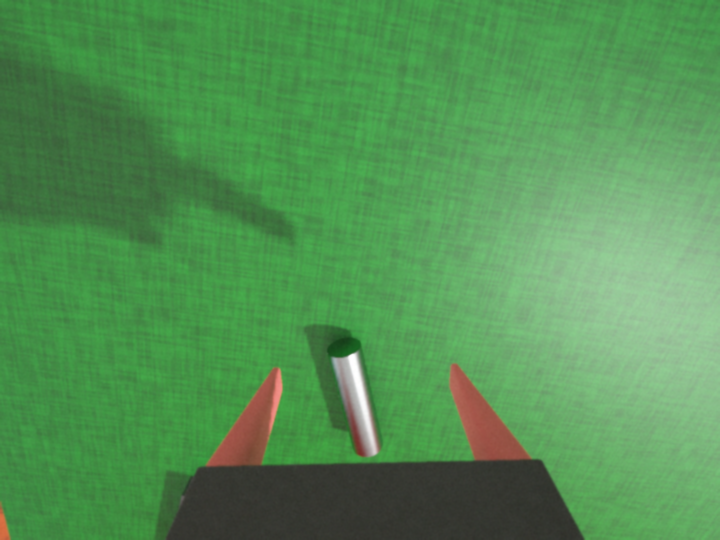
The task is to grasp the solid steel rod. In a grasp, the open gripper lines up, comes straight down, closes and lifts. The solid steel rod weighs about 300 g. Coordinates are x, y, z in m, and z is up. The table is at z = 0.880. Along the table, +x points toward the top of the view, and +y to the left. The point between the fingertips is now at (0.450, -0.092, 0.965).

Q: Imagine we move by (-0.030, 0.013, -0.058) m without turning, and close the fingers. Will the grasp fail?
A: Yes.

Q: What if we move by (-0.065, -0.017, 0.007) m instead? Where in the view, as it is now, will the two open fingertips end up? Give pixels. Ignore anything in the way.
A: (322, 491) and (475, 487)

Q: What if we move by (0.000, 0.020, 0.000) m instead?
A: (238, 378) and (407, 374)
